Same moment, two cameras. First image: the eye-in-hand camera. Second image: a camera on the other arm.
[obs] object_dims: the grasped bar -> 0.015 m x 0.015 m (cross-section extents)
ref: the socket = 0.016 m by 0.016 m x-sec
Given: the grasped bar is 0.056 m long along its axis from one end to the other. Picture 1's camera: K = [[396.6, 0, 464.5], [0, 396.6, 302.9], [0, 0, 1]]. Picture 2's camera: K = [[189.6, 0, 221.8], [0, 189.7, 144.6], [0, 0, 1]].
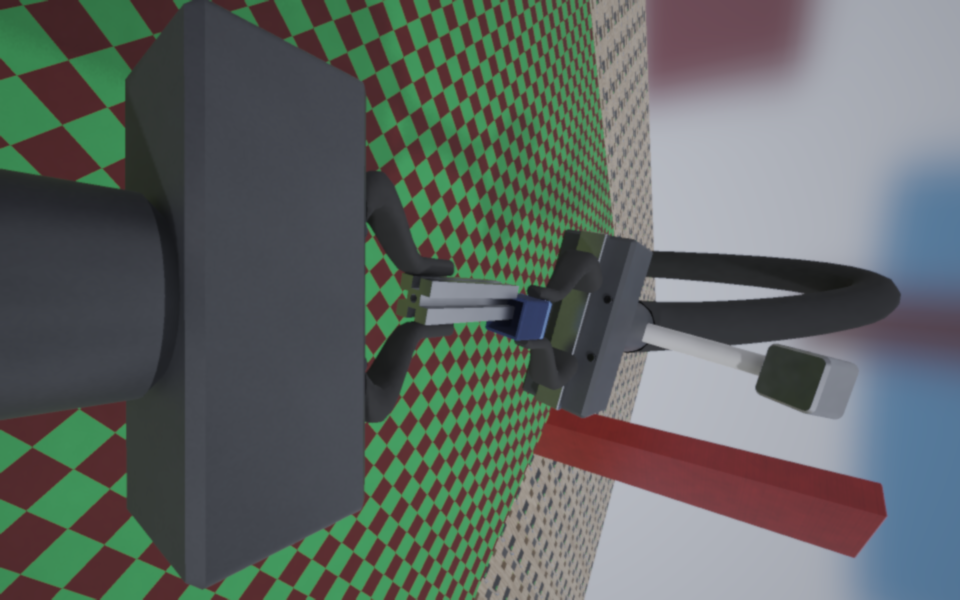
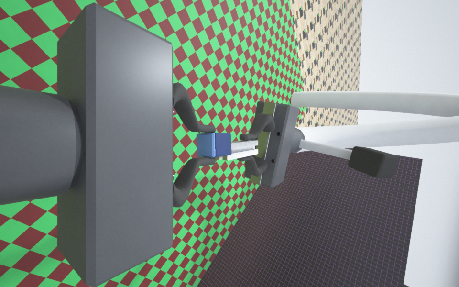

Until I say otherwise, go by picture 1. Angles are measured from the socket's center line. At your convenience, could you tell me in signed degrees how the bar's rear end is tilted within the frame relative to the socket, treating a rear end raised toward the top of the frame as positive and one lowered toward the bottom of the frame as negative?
-2.6°
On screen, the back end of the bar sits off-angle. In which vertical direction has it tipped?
Down
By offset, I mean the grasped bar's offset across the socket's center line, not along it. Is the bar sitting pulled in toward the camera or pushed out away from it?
Pushed out away from the camera, 1.7 mm.
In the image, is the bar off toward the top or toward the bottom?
Top
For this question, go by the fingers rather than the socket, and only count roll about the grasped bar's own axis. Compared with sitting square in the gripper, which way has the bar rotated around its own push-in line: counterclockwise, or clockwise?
It has rotated clockwise, by 12.6 degrees.
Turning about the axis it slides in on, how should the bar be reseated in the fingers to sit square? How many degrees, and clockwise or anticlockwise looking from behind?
12.6 degrees anticlockwise
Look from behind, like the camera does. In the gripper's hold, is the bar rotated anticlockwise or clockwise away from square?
It's rotated clockwise by 12.6 degrees.
